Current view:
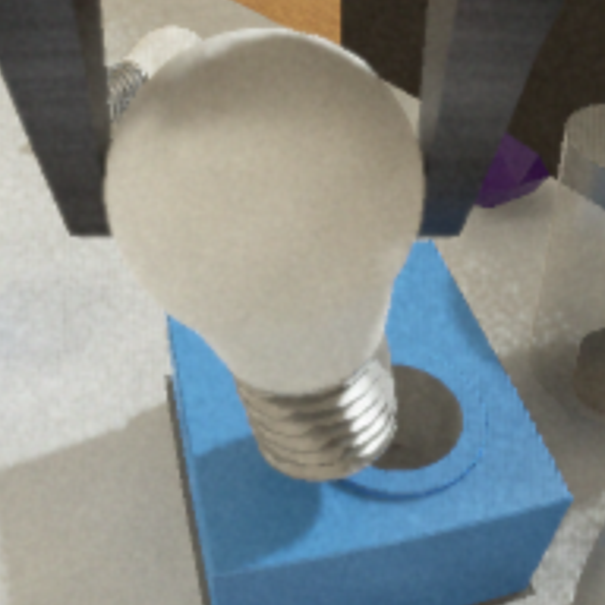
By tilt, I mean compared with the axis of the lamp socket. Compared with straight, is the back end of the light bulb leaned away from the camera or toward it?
Toward the camera
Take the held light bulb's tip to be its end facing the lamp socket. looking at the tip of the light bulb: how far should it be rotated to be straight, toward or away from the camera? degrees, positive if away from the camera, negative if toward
-4°
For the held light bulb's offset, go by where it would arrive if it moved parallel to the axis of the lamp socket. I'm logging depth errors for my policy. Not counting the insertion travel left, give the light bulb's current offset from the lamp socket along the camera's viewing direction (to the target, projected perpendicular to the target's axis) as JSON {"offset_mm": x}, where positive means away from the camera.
{"offset_mm": -10.8}
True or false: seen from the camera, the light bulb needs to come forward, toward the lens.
False
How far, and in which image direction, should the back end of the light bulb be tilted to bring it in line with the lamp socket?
11° to the right
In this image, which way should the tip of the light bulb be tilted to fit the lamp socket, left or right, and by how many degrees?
Left, 11 degrees
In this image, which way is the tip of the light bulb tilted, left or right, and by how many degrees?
Right, 11 degrees
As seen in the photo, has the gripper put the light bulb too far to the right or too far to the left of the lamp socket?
It has put it too far to the left.
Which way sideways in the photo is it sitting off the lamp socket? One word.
left
